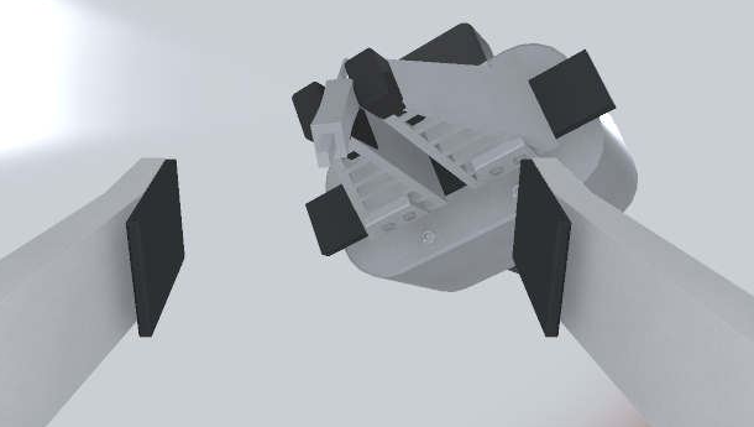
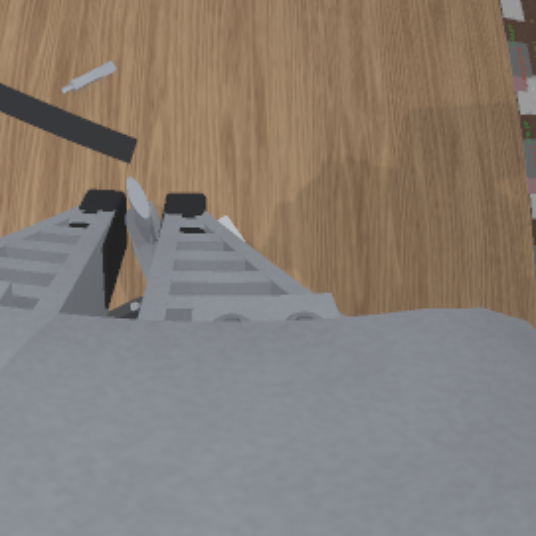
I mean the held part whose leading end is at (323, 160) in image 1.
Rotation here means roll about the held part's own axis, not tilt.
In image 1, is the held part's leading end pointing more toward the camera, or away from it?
toward
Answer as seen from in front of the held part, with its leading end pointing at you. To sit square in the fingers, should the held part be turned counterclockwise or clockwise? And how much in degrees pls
25.3° counterclockwise
